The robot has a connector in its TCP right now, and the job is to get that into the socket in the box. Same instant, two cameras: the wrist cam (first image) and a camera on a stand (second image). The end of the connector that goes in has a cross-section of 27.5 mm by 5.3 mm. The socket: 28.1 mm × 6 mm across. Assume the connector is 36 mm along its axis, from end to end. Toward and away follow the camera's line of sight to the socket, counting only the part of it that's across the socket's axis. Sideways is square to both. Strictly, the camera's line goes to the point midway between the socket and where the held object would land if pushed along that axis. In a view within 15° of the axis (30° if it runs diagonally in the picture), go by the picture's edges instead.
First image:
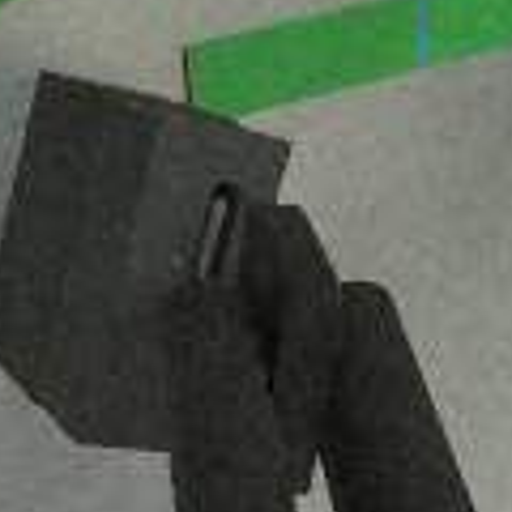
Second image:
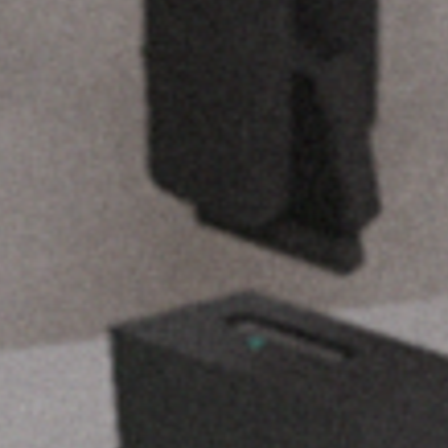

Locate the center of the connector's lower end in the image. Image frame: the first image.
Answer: [251, 279]
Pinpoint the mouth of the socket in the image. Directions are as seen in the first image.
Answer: [207, 265]
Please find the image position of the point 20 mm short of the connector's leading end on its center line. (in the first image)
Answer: [276, 344]
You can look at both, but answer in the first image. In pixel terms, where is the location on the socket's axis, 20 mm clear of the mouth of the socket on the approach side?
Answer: [269, 300]
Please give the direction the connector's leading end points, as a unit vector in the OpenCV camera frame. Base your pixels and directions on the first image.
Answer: [0.02, -0.51, 0.86]
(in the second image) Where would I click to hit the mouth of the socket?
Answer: [289, 335]
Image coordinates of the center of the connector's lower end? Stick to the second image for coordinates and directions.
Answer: [279, 241]
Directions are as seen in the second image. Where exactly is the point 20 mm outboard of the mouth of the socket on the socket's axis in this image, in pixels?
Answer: [279, 197]
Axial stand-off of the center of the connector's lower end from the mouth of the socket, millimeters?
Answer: 13.2 mm
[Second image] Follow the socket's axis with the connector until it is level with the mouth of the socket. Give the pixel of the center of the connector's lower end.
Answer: [285, 332]
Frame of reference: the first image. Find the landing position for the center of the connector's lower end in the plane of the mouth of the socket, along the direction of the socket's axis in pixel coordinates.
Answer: [211, 257]
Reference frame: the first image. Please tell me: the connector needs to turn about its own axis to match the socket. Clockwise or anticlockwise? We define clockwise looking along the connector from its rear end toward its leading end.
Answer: Clockwise
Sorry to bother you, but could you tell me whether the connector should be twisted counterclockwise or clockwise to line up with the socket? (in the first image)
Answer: Clockwise
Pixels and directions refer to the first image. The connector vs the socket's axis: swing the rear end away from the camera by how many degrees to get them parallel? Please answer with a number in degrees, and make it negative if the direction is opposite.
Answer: 11
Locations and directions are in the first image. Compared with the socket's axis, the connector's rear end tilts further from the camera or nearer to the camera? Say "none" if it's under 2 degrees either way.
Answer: Nearer
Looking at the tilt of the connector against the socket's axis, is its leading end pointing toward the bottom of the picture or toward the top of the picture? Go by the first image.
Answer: Up
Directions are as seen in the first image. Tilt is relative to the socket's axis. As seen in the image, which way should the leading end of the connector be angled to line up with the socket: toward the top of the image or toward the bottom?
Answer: bottom
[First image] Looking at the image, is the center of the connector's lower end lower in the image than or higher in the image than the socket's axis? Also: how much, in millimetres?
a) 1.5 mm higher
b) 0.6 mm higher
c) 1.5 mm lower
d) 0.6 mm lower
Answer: a
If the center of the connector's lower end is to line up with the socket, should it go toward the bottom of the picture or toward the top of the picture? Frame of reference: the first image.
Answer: Down
